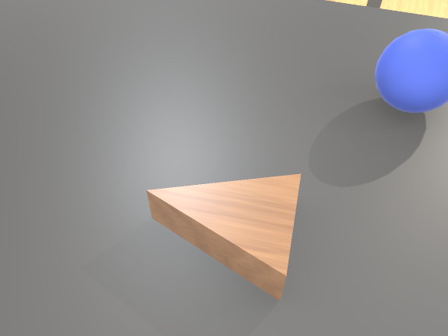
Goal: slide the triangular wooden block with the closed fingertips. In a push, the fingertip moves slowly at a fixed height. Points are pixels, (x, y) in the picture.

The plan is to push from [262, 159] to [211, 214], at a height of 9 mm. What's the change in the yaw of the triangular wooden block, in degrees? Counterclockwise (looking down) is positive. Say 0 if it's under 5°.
22
